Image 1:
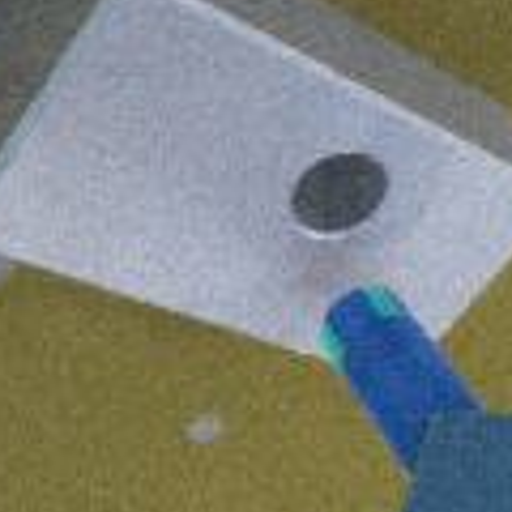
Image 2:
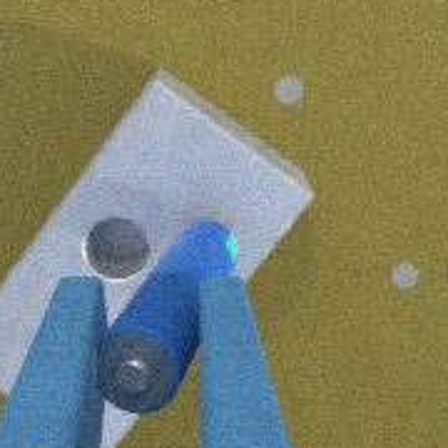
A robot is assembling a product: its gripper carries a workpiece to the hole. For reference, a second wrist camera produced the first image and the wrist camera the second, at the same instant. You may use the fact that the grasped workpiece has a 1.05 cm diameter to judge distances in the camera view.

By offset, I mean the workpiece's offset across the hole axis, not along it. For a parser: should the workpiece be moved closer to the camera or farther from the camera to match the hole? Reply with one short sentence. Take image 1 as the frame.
It should be moved closer to the camera.
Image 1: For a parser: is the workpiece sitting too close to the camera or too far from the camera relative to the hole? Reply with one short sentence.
It is too far from the camera.
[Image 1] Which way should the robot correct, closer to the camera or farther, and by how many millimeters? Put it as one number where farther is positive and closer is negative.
-14.8 mm
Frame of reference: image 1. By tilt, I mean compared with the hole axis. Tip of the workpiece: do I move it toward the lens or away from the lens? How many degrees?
Toward the lens, 10°
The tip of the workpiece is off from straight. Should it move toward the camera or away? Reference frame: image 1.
toward
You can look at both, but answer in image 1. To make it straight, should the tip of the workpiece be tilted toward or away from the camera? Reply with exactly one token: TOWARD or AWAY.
TOWARD
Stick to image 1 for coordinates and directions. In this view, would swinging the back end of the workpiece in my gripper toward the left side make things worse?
No
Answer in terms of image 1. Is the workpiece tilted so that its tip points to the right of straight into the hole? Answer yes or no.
no
